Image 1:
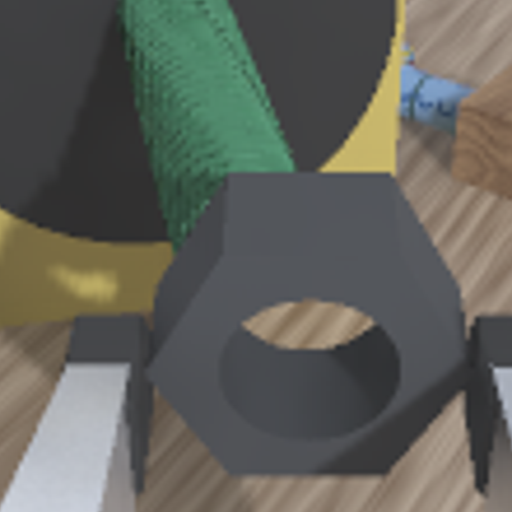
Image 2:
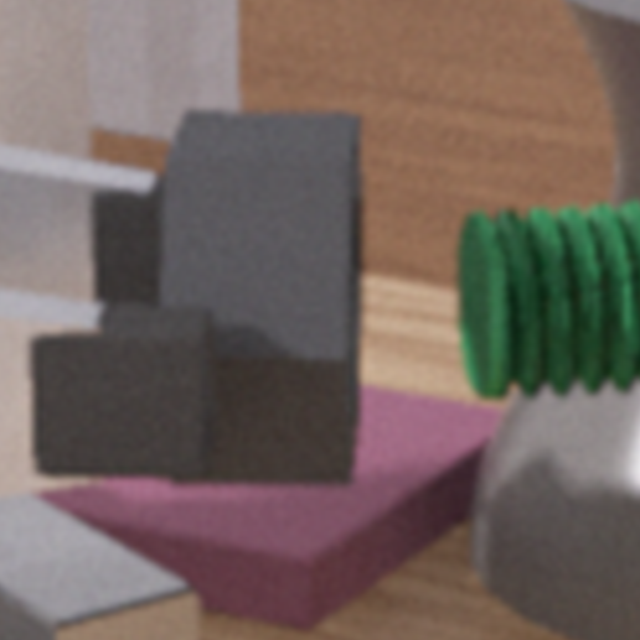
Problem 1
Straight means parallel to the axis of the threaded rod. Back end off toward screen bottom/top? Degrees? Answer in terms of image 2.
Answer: Toward screen top, 4°

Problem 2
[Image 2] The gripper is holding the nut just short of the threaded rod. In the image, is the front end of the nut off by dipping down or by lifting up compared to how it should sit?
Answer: down

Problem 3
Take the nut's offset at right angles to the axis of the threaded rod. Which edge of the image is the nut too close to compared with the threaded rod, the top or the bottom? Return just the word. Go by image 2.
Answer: top

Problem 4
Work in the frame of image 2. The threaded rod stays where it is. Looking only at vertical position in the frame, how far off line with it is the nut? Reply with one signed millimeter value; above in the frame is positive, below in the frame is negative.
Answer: +1.4 mm

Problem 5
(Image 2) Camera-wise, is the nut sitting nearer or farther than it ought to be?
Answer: nearer

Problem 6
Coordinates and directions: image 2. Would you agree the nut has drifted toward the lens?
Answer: Yes

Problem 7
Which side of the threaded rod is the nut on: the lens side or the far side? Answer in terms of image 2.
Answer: the lens side

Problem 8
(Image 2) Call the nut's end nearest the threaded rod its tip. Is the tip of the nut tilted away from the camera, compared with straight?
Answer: No
